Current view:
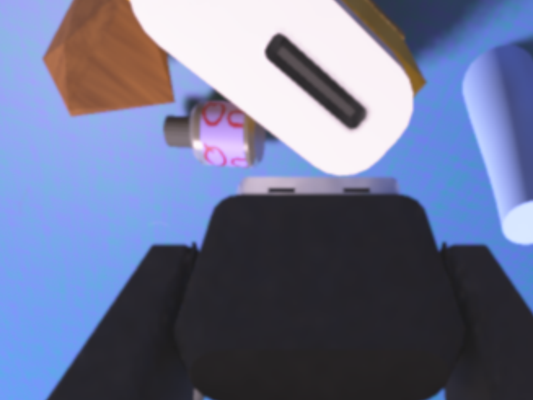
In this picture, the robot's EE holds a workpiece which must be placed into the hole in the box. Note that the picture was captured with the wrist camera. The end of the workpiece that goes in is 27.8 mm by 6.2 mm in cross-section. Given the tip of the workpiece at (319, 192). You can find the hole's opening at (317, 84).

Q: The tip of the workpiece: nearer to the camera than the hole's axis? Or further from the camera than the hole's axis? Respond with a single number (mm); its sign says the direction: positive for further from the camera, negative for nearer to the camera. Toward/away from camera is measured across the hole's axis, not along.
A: 5.2
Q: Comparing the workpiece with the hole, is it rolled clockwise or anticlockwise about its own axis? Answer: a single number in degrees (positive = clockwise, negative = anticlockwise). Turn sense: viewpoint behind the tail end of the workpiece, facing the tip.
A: -39
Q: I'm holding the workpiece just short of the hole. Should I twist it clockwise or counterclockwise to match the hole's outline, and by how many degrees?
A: Clockwise, 39 degrees.
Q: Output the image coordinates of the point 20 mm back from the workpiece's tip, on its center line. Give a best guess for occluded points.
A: (319, 259)
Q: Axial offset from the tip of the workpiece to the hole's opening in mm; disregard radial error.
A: 43.0 mm
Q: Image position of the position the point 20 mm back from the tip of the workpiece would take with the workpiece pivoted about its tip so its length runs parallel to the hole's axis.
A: (319, 259)
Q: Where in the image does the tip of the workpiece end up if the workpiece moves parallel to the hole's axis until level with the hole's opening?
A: (318, 107)
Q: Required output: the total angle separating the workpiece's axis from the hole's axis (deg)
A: 0
